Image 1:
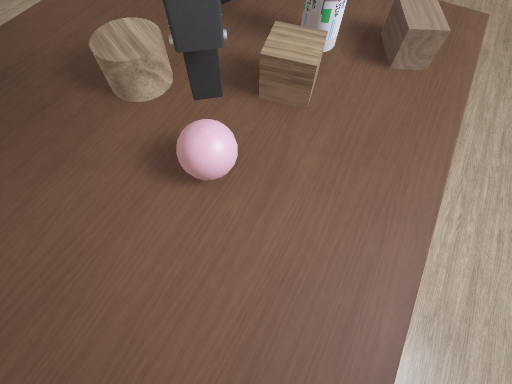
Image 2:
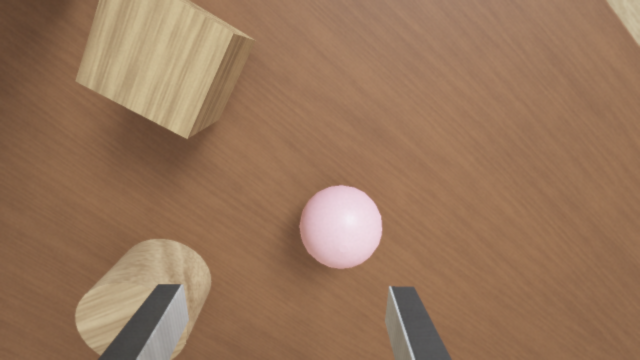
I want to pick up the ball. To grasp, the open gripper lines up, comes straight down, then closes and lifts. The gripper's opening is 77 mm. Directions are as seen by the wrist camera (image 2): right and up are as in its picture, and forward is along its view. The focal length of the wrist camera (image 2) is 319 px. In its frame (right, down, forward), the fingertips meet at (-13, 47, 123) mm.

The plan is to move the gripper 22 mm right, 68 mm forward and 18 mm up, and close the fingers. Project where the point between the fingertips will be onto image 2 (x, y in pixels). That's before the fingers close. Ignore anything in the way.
(336, 229)

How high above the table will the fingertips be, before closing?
31 mm

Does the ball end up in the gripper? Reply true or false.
true
